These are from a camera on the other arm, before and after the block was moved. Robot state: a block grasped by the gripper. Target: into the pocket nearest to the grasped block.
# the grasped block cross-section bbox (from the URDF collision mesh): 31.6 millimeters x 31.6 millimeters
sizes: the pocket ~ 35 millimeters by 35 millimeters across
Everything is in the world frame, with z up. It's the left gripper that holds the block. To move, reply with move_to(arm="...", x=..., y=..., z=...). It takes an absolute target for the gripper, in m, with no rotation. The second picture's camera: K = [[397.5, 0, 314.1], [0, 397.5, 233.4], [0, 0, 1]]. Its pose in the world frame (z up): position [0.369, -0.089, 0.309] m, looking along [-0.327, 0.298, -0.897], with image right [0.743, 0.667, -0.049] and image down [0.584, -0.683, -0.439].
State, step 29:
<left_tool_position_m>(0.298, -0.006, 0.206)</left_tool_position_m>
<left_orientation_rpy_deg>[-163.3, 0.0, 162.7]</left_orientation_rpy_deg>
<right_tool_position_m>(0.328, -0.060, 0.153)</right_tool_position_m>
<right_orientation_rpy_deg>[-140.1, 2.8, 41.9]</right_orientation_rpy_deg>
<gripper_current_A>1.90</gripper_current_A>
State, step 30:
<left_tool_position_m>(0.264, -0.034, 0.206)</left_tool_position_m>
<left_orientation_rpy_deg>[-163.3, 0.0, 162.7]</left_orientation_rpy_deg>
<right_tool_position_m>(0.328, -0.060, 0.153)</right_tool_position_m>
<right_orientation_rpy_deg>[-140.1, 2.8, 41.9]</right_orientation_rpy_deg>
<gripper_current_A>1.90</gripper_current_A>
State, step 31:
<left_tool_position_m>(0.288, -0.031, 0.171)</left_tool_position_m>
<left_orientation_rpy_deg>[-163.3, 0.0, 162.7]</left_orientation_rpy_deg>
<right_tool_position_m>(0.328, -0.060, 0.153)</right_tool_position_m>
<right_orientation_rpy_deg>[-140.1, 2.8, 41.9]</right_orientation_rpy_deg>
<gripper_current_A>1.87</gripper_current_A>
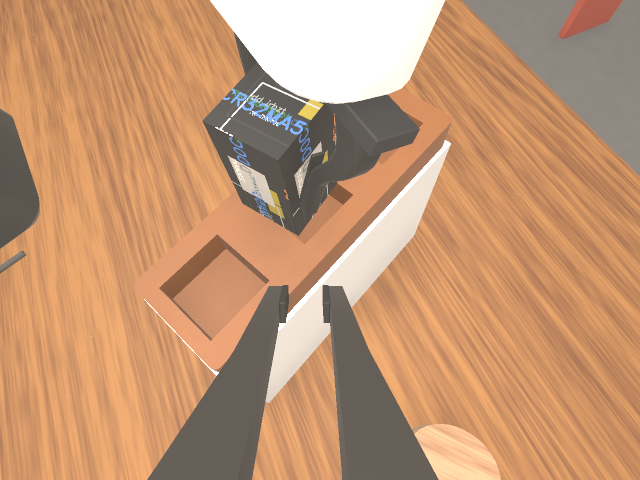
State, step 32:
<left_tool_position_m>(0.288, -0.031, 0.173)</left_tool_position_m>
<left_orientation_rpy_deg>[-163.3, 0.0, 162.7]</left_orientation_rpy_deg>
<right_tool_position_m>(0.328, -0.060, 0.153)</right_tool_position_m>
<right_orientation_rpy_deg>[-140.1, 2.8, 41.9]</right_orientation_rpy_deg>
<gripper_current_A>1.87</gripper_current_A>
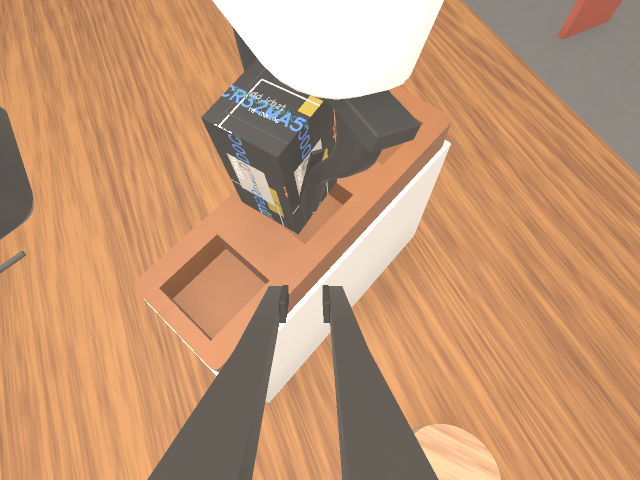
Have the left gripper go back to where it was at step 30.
move_to(arm="left", x=0.264, y=-0.034, z=0.206)
